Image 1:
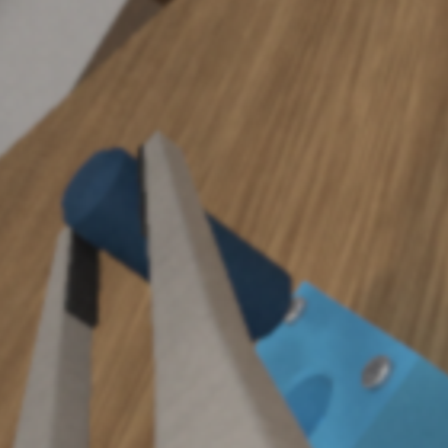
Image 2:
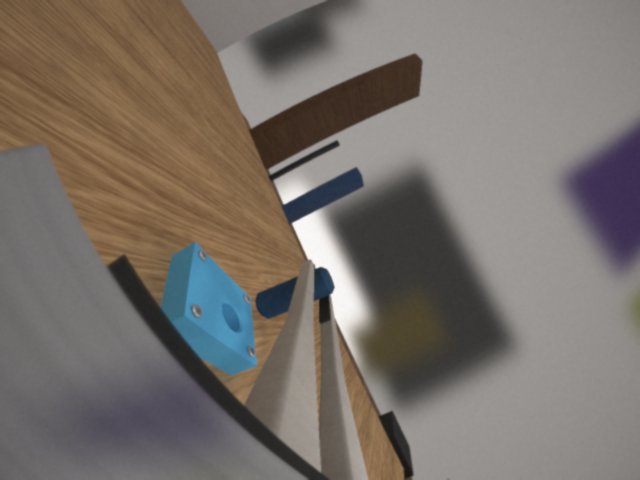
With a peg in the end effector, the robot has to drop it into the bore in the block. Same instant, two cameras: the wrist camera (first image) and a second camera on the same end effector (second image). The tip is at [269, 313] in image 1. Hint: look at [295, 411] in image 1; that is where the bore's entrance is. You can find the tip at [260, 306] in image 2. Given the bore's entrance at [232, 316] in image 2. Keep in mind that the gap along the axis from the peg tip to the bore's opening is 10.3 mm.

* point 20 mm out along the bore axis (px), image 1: [199, 349]
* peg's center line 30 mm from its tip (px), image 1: [127, 211]
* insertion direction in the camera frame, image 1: [0.78, 0.60, 0.17]
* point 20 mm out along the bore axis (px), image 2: [267, 300]
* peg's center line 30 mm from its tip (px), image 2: [313, 285]
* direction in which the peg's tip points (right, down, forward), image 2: [-0.90, 0.40, 0.14]
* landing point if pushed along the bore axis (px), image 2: [244, 314]
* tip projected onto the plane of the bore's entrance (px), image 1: [315, 344]
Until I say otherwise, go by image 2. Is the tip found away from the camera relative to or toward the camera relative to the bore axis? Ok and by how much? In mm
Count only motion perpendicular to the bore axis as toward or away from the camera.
away, 12.9 mm
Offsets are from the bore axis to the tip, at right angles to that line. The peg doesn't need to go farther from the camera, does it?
No, it doesn't.
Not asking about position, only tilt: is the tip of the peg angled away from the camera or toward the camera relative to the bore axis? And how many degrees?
away, 2°
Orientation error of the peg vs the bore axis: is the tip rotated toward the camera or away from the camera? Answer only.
away
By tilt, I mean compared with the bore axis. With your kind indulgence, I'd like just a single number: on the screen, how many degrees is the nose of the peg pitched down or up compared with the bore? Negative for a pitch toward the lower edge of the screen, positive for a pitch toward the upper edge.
+3°
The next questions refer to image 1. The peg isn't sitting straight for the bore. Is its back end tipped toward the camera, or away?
Toward
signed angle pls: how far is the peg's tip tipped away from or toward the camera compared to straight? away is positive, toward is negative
+4°
